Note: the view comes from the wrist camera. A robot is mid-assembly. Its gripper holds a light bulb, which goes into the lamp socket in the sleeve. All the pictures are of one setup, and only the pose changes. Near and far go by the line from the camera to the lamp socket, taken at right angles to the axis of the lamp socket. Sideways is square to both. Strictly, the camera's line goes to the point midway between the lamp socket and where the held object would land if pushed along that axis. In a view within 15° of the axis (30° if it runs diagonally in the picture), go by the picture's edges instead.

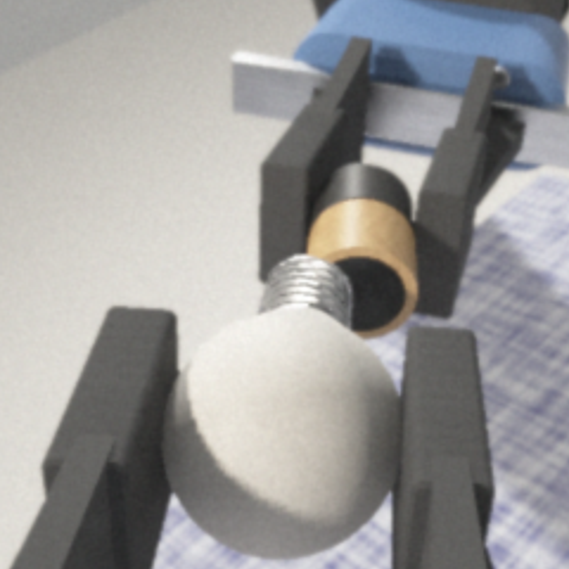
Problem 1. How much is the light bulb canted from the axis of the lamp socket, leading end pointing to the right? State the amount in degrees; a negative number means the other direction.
1

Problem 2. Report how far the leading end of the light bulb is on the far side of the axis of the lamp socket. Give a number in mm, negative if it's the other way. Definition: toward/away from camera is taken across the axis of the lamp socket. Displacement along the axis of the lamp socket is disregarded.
-3.3
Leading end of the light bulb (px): [308, 292]
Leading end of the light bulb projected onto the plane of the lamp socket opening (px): [310, 273]
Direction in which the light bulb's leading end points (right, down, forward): [0.02, -0.48, 0.88]

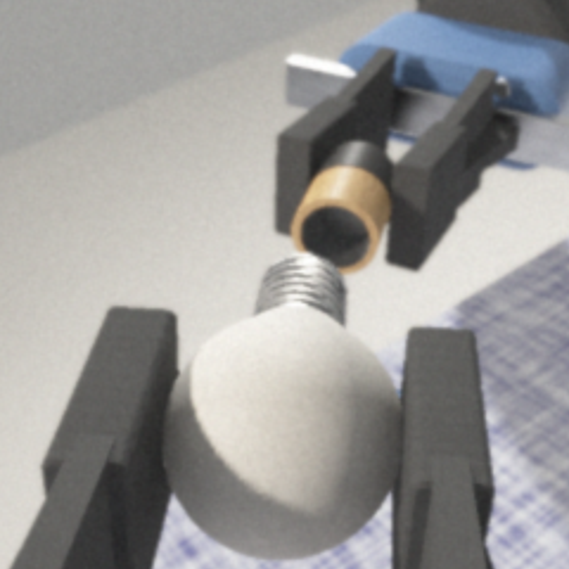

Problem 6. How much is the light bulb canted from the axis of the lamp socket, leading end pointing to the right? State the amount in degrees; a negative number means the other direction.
-9

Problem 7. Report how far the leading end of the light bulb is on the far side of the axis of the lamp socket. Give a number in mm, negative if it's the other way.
-18.6
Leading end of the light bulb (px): [303, 289]
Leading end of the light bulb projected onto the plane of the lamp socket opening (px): [361, 161]
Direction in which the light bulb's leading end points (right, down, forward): [0.00, -0.50, 0.87]

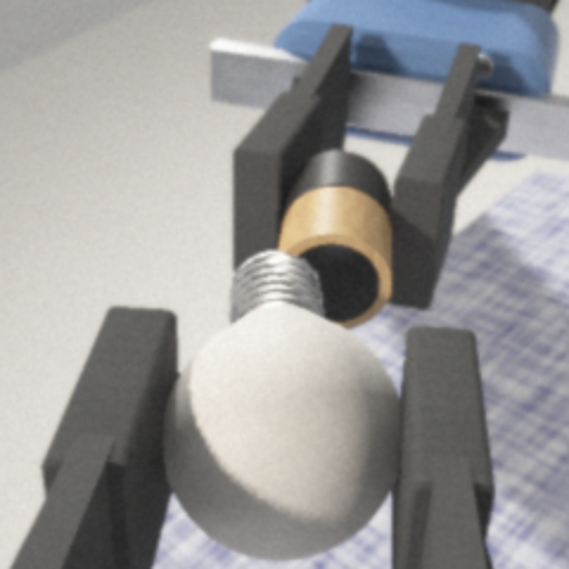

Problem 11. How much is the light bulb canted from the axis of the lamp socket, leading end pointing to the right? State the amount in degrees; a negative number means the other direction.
-8
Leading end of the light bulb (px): [274, 287]
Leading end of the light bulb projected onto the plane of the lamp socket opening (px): [276, 277]
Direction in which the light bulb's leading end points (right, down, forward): [-0.14, -0.52, 0.84]

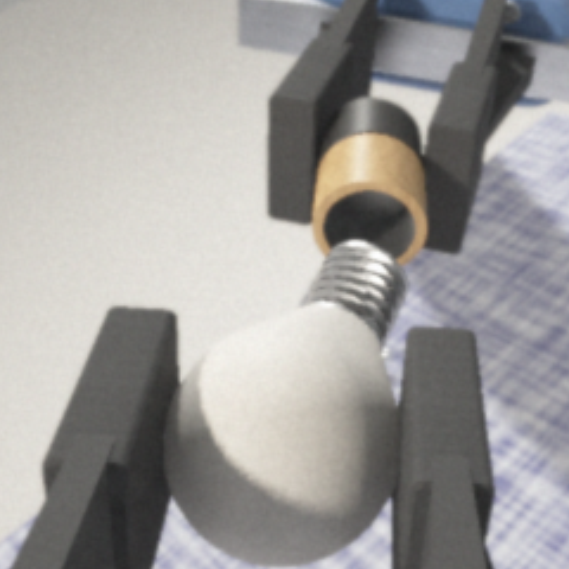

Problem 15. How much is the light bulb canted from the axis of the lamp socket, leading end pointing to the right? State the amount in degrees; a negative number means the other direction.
18

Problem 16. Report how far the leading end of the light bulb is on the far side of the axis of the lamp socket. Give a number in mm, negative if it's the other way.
0.0
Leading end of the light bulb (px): [367, 274]
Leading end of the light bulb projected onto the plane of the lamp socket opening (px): [369, 229]
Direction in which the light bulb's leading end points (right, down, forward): [0.31, -0.62, 0.72]

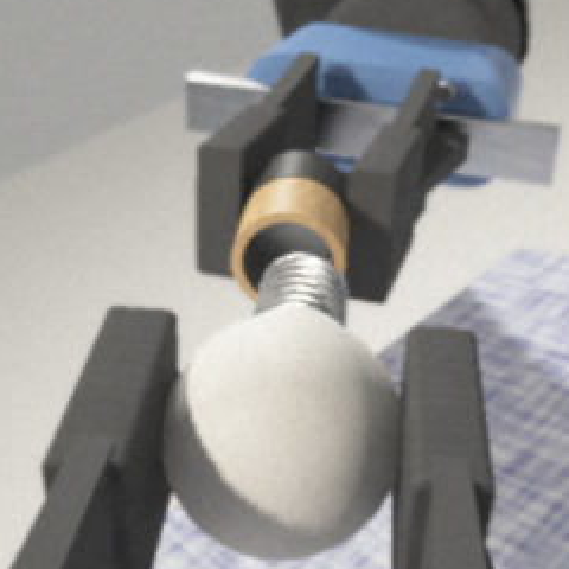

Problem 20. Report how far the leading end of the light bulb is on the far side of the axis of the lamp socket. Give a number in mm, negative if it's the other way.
-0.7
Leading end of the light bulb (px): [303, 289]
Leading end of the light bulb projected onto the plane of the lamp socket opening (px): [308, 263]
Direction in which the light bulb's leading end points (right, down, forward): [0.00, -0.50, 0.87]
